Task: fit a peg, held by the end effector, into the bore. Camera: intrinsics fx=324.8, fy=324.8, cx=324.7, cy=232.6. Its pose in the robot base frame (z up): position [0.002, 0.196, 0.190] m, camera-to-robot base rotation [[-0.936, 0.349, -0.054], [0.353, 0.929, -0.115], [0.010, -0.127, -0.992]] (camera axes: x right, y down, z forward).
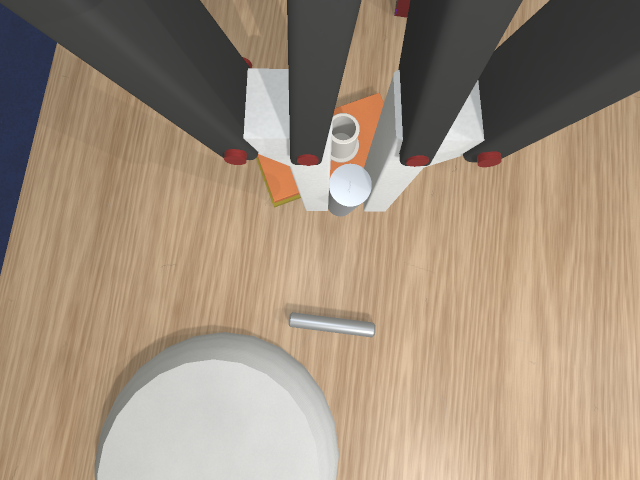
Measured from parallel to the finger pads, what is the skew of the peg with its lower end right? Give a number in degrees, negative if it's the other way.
0

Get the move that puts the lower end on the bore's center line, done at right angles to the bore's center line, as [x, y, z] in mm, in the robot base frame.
[-16.6, -37.8, 0.0]

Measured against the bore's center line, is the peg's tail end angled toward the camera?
yes

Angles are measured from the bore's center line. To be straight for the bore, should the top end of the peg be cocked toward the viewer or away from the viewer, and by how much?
Away from the viewer, 7°

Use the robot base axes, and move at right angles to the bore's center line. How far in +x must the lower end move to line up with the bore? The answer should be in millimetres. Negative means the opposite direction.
-16.6
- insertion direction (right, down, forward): [-0.01, 0.13, 0.99]
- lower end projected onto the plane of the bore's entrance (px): (339, 206)

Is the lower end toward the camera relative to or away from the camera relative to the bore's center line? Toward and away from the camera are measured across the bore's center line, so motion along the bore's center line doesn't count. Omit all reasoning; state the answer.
toward

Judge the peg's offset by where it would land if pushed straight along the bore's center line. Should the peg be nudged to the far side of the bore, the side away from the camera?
Yes
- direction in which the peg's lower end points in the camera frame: [-0.01, 0.00, 1.00]
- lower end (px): (340, 202)

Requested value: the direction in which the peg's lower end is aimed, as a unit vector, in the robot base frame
[-0.05, -0.12, -0.99]
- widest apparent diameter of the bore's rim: 25 px
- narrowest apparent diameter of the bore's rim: 24 px
